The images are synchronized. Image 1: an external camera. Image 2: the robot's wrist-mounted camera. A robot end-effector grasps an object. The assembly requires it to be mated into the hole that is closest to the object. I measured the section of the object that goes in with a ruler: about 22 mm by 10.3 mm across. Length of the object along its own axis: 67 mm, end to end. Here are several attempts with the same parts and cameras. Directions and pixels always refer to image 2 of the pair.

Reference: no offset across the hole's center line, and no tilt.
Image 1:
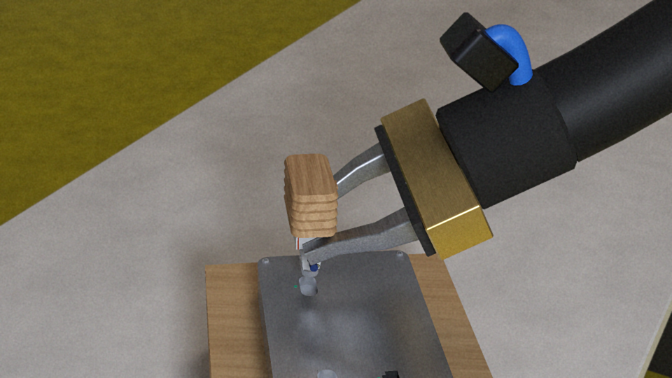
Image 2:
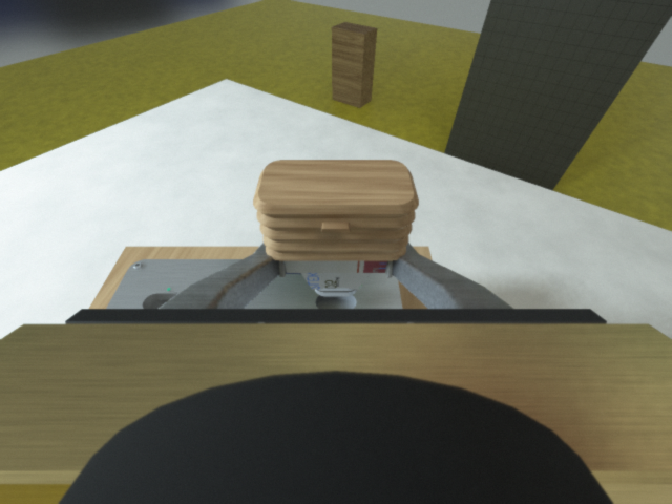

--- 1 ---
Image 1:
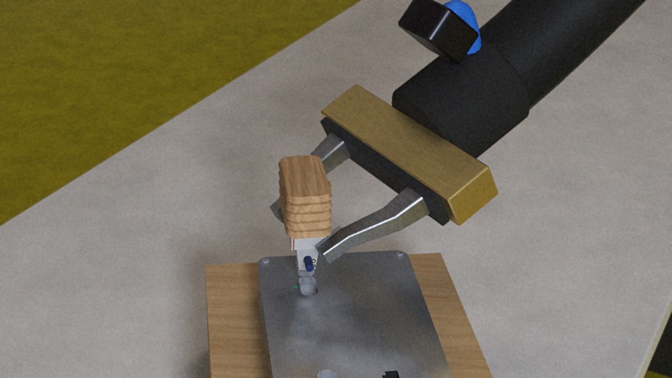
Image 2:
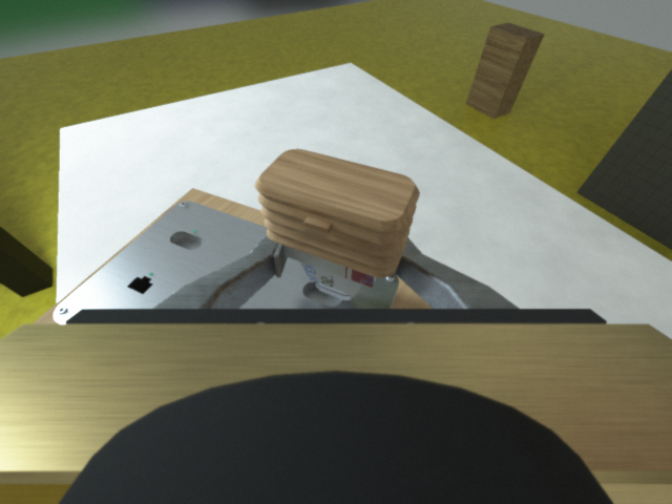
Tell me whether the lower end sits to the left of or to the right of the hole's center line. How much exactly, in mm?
7 mm right
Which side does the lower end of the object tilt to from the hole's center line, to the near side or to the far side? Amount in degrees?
0.9° to the near side
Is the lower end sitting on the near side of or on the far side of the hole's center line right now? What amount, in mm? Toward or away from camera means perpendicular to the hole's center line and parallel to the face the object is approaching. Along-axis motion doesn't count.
2 mm to the near side
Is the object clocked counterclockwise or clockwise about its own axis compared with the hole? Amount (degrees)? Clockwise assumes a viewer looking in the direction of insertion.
0.3° counterclockwise
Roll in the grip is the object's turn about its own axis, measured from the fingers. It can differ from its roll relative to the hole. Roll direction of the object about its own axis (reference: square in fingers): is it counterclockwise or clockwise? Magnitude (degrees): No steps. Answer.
24.2° clockwise

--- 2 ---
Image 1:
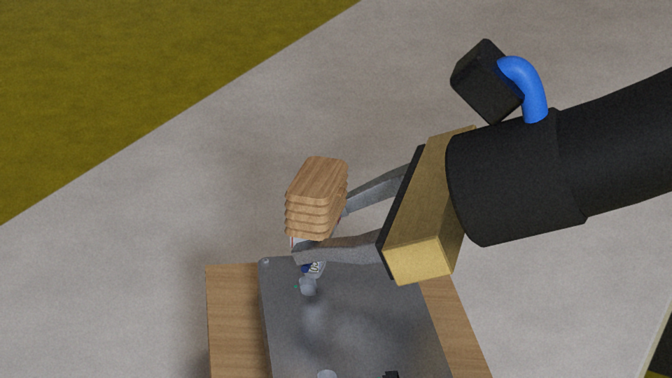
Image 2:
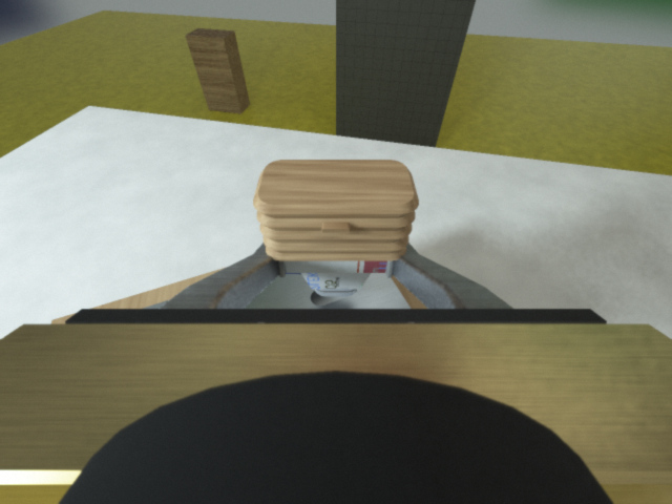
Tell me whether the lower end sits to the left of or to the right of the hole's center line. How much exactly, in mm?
3 mm right
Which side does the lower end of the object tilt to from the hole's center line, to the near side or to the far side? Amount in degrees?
0.0°
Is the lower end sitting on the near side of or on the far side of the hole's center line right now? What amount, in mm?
4 mm to the near side
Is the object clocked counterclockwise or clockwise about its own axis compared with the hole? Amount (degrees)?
22.7° clockwise
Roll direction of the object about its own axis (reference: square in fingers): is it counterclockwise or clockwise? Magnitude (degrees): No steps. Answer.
0.0°
